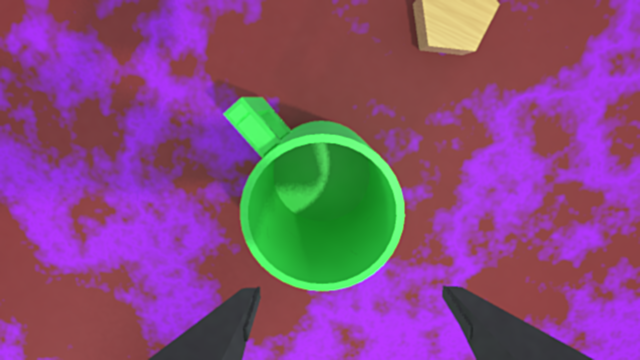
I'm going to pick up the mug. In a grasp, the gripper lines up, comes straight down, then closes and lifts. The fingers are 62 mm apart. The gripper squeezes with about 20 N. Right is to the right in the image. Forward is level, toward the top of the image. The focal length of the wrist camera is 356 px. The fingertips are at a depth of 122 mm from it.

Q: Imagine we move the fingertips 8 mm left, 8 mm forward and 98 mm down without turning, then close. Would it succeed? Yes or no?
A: No
